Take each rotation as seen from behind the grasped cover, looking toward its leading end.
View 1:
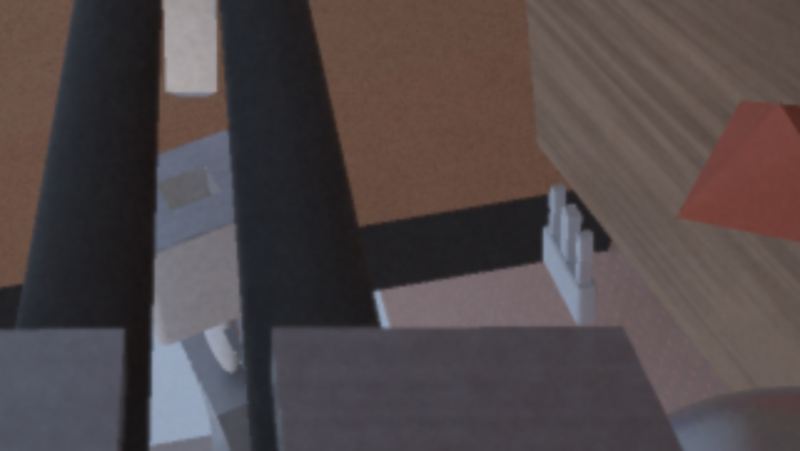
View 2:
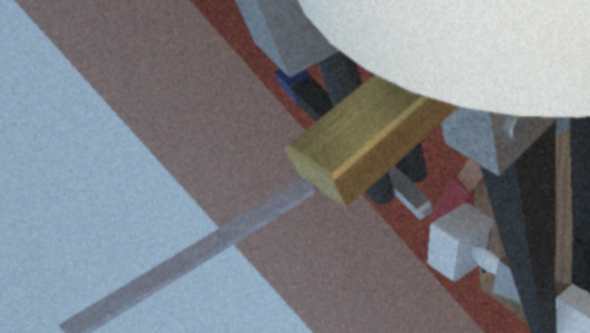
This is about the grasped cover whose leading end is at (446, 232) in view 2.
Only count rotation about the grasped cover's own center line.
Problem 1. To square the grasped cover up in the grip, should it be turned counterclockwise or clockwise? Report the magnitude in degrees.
counterclockwise, 21°
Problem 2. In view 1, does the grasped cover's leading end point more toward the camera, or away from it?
toward
